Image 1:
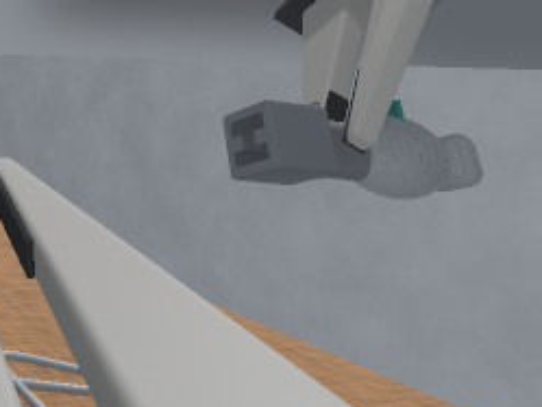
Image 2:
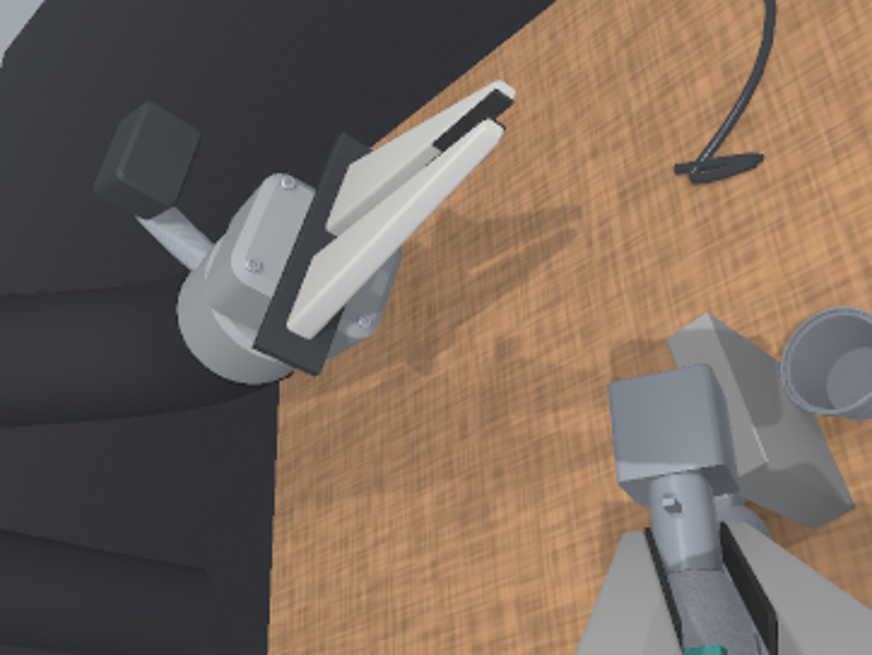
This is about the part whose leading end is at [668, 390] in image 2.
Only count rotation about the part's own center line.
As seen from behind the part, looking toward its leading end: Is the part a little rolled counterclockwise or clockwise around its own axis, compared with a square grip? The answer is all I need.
counterclockwise
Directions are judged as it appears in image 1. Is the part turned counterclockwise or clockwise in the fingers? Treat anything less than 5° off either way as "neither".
clockwise
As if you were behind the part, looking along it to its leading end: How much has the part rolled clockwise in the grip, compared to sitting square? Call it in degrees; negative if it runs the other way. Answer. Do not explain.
-18
